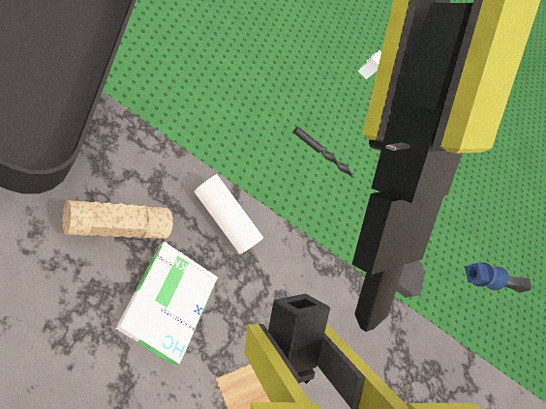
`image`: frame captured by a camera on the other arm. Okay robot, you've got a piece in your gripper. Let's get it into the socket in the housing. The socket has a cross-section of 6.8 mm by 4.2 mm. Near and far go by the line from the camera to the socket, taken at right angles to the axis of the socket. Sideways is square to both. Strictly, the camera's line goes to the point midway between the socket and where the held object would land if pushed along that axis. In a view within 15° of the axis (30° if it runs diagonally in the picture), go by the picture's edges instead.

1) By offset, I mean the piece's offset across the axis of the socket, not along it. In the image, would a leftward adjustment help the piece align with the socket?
Yes

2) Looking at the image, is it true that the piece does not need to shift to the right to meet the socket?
Yes

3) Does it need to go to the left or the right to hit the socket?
left

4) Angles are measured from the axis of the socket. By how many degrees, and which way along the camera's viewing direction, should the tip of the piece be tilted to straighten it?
7° toward the camera

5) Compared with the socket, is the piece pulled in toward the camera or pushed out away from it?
Pulled in
